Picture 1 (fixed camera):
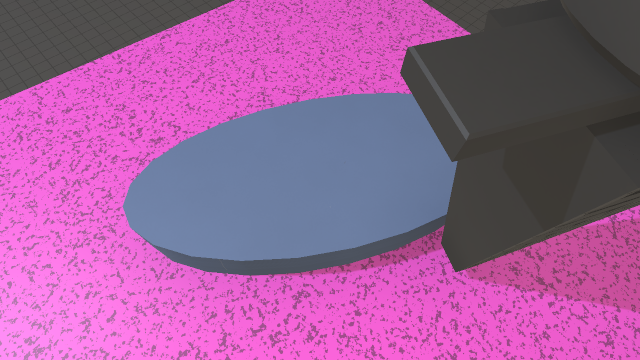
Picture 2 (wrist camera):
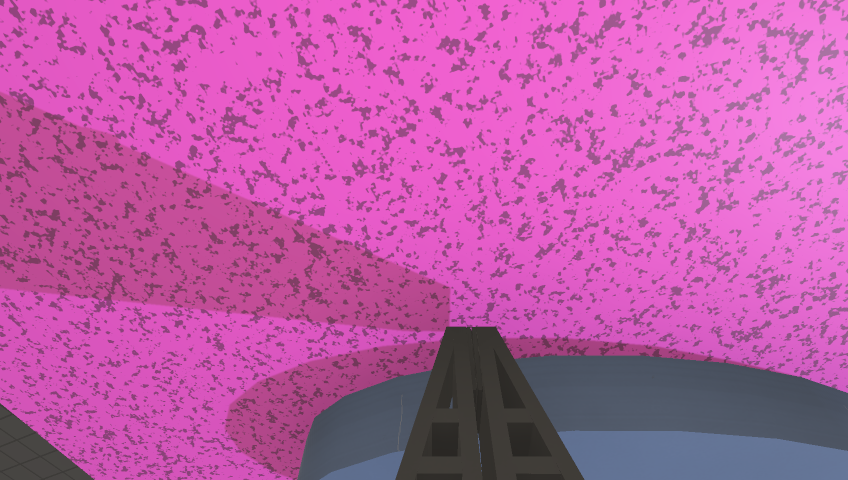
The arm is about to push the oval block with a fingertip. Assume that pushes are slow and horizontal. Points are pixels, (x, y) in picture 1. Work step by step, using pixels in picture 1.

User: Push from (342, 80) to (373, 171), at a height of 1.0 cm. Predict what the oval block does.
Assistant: Center of mass: (328, 177)
Looking along the push, its line passes 2.5 cm left of the center of mass.
Pushing on the left turns it clockwise.
Answer: It slides, and turns clockwise by about 25° (seen from above).
